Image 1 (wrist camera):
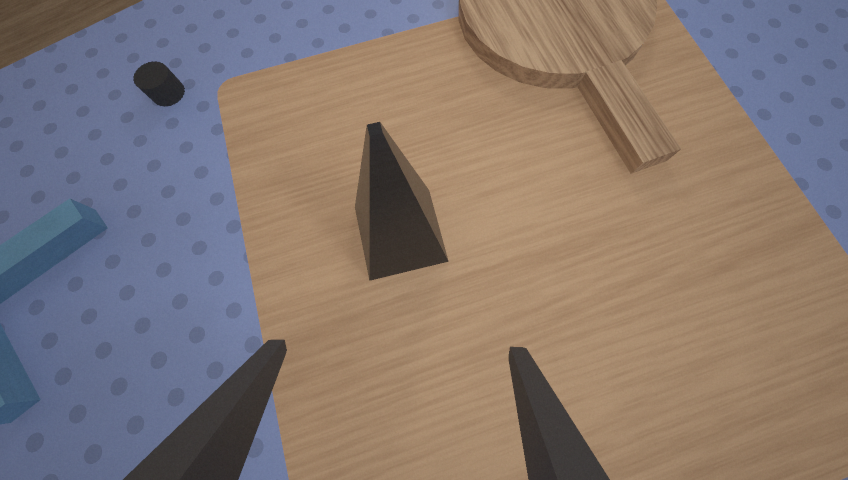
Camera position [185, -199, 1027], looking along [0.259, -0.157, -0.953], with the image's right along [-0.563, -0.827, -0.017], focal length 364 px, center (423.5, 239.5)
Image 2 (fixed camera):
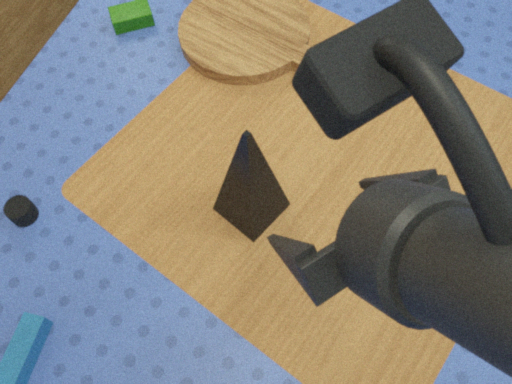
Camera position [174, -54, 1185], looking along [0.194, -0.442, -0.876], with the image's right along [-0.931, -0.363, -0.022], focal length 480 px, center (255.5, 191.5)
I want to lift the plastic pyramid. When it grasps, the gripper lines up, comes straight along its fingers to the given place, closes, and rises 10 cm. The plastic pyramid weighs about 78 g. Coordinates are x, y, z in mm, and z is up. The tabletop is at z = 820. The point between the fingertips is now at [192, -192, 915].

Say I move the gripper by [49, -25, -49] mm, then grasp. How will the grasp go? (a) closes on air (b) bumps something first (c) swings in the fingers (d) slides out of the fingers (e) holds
d

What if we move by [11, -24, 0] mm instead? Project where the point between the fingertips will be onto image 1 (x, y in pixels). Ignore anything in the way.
[441, 272]
